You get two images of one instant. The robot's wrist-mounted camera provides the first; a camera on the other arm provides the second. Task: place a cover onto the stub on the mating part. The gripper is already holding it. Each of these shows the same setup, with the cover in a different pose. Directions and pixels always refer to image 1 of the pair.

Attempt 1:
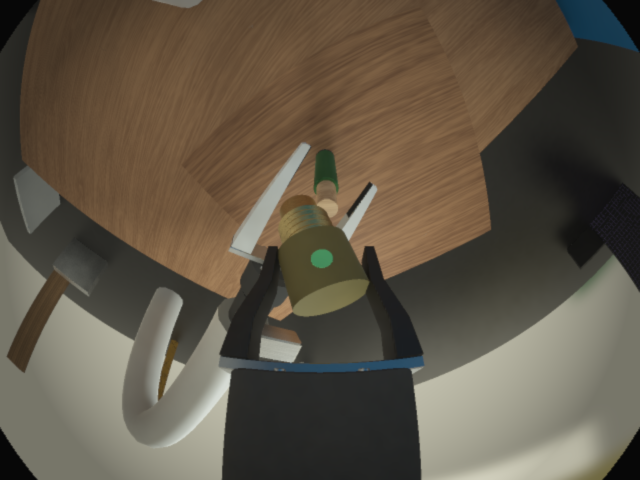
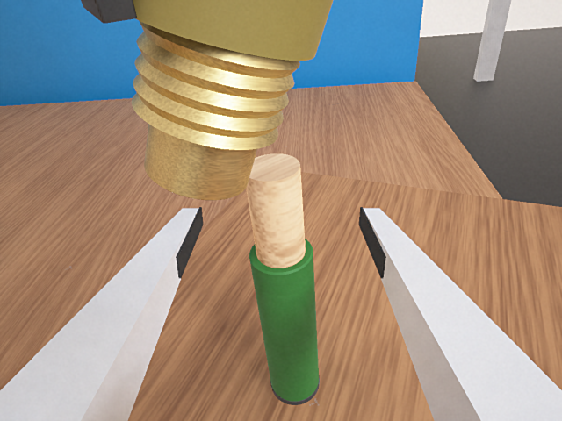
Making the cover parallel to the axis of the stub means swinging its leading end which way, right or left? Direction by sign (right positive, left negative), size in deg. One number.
+19.2
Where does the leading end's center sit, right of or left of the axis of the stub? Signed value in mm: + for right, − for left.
-22
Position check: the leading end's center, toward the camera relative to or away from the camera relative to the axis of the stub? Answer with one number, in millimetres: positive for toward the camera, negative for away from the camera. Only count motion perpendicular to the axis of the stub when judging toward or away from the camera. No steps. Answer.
+1
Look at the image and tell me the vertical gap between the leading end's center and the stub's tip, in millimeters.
5 mm

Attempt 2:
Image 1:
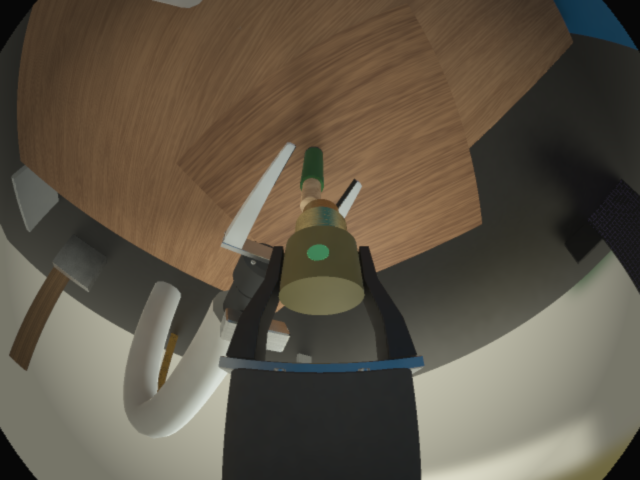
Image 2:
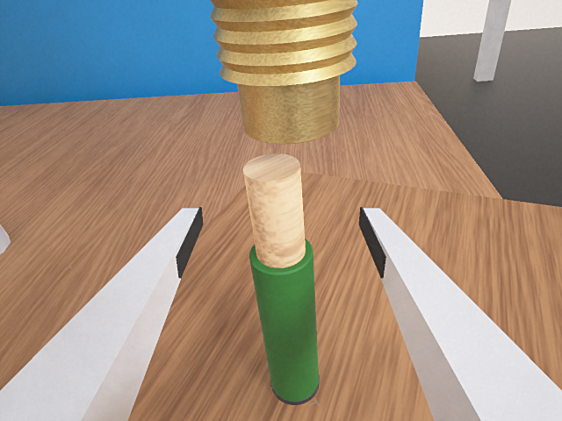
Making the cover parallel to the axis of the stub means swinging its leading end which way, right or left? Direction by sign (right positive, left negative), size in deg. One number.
0.0
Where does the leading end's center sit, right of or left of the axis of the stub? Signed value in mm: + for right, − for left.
+8
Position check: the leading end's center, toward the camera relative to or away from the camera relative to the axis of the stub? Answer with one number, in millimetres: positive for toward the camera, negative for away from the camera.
+1
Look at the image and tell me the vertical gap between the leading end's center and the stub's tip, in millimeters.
11 mm

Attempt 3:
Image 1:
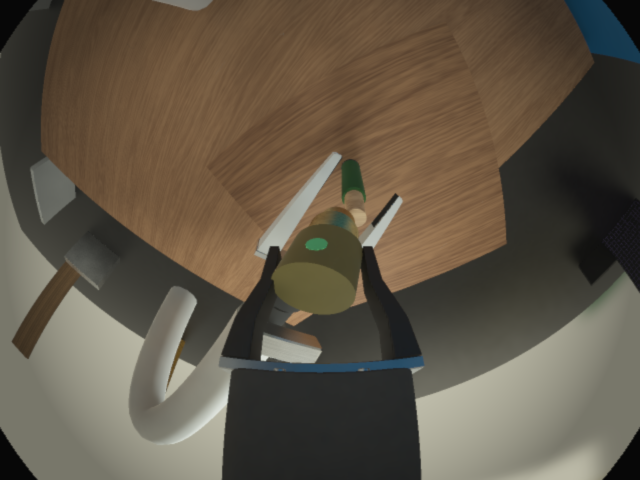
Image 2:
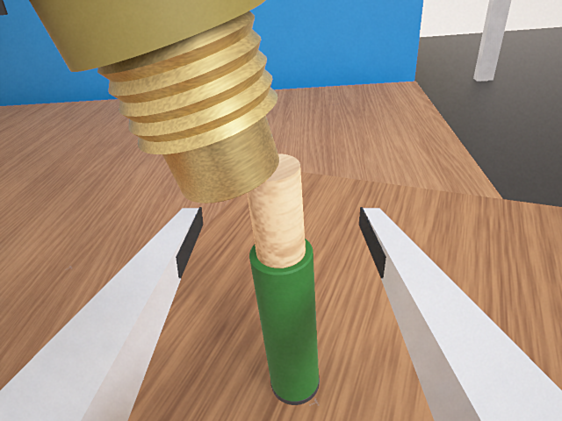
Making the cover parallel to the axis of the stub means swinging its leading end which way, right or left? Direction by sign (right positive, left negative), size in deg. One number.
-8.9
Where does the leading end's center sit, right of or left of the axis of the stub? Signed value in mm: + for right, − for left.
-14
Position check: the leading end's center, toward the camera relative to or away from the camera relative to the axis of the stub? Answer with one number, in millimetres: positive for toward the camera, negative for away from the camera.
-1
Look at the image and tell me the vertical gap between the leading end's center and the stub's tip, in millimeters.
4 mm

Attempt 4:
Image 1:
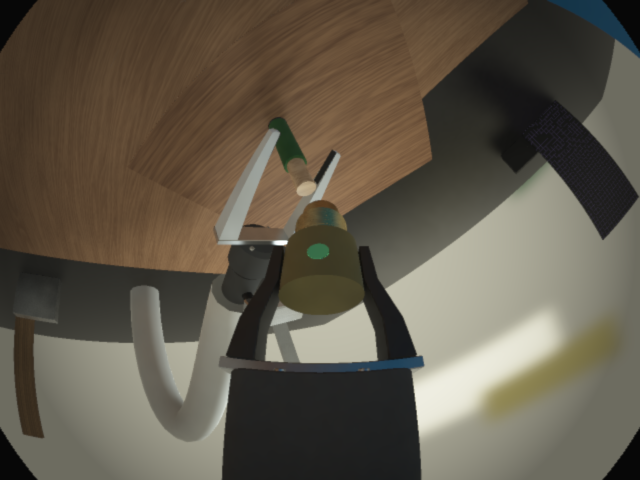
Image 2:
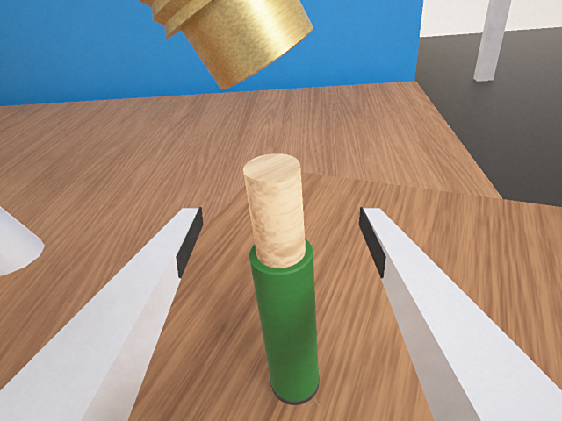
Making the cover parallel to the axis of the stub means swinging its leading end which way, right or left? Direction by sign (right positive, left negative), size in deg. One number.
-13.5
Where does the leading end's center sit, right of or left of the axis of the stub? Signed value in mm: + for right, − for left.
+2
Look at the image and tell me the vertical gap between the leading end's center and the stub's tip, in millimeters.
30 mm

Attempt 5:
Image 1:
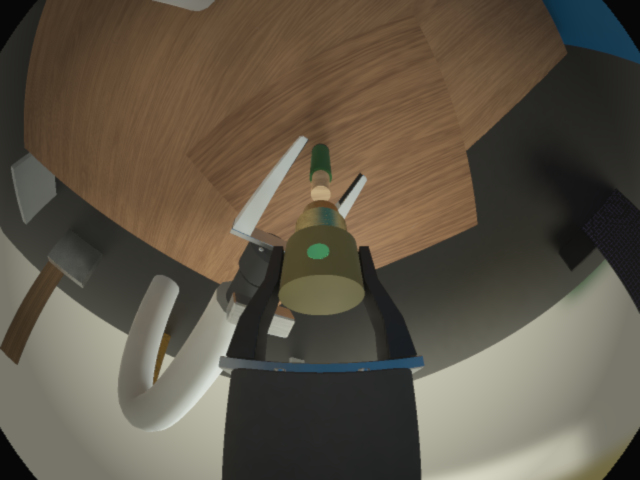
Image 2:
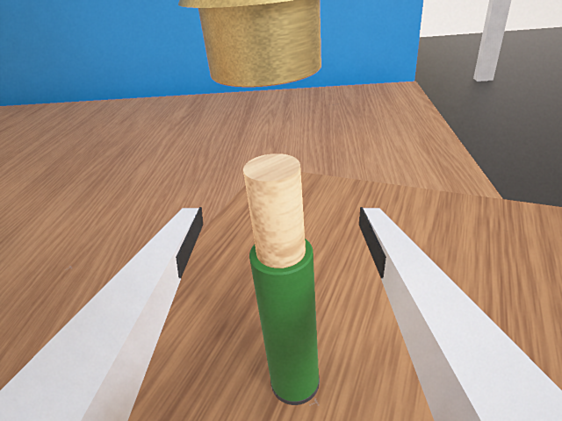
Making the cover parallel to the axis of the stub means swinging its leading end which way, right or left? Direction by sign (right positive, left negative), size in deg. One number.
0.0
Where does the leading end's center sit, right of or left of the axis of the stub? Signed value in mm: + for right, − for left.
0
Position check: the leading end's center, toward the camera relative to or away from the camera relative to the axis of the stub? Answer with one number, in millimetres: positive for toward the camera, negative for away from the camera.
-2
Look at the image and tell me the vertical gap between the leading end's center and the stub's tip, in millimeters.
28 mm

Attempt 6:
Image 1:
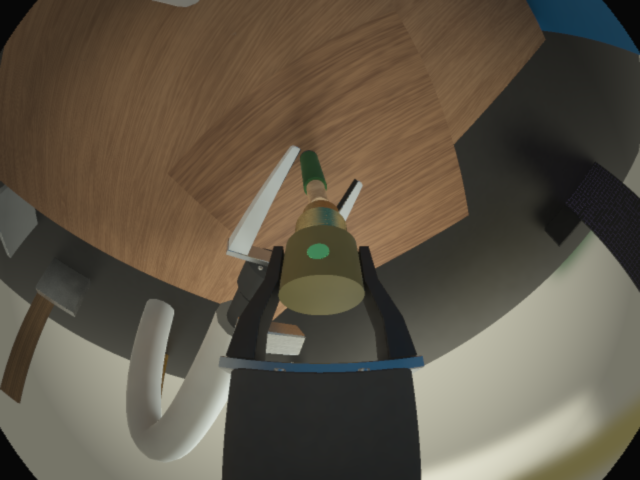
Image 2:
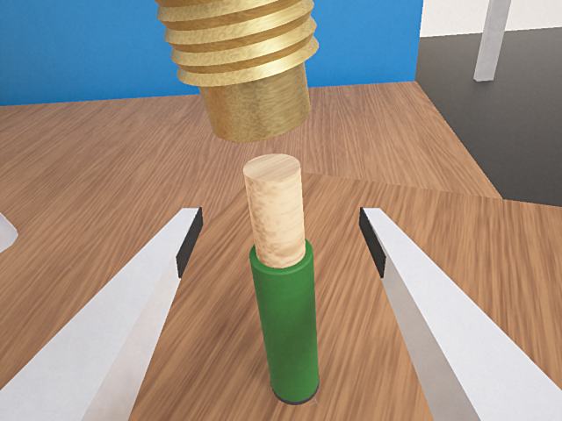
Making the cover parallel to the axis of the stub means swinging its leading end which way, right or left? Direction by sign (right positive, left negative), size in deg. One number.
-6.8
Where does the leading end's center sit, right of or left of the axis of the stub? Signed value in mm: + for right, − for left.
0
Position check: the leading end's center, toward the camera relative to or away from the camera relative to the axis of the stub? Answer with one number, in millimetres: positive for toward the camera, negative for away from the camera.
+2
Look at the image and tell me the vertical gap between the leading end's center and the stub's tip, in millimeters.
15 mm
